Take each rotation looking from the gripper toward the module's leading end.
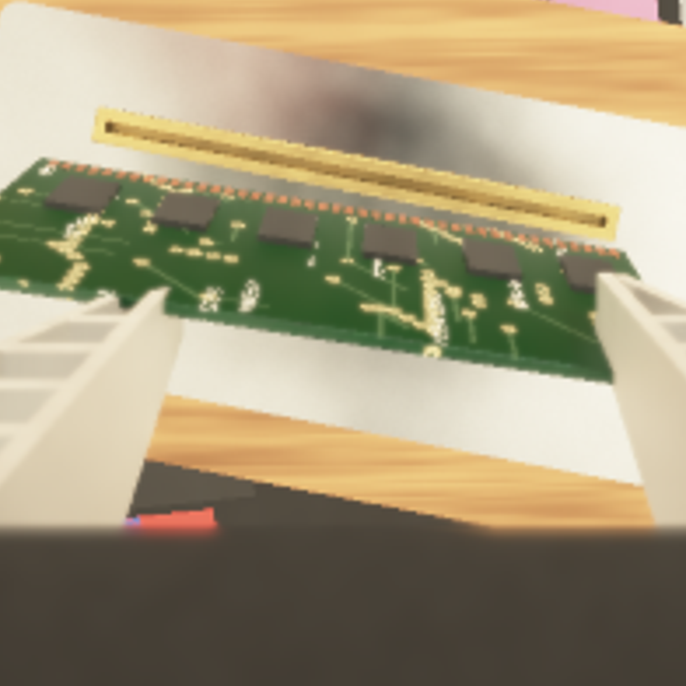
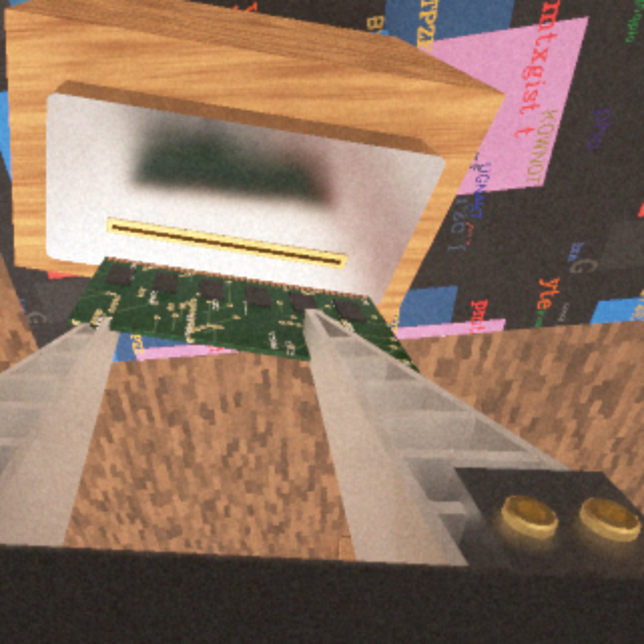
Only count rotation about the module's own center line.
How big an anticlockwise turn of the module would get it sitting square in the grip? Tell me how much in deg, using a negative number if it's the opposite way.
9

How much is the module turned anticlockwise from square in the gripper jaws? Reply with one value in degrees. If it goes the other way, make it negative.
-9
